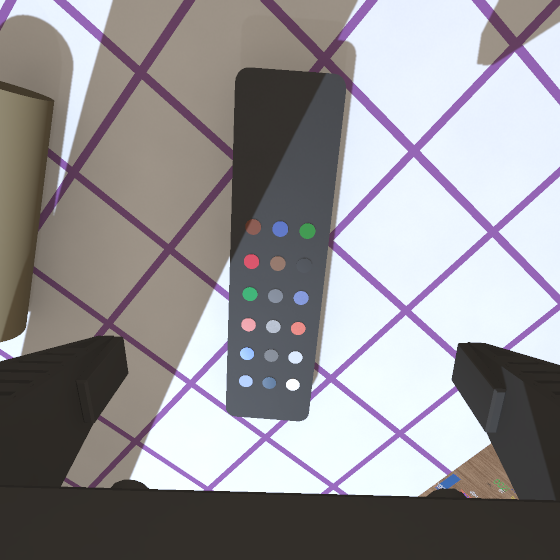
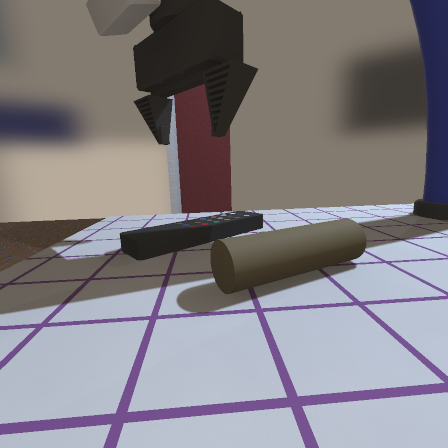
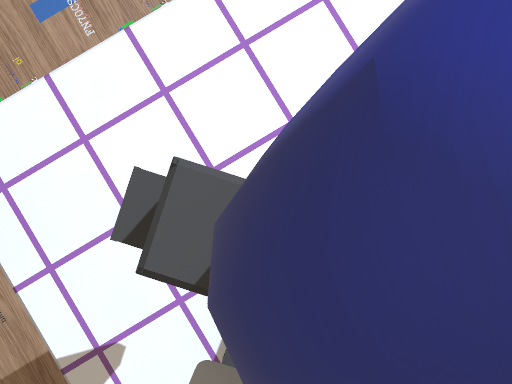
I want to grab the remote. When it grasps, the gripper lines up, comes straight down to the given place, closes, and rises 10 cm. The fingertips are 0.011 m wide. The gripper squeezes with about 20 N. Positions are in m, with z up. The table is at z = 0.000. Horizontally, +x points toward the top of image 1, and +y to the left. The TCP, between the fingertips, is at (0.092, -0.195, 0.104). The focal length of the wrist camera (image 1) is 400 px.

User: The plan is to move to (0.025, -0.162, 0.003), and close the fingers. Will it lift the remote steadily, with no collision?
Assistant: No.

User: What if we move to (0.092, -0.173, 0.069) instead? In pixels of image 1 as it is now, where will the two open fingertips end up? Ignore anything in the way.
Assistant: (101, 300) and (346, 304)

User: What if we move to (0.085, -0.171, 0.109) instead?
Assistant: (24, 387) and (359, 394)

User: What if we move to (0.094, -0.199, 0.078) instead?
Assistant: (172, 306) and (437, 310)

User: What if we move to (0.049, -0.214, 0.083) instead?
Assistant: (224, 436) and (471, 442)

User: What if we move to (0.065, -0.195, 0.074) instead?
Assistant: (170, 379) and (409, 384)

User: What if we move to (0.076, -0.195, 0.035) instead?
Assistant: (193, 302) and (386, 305)
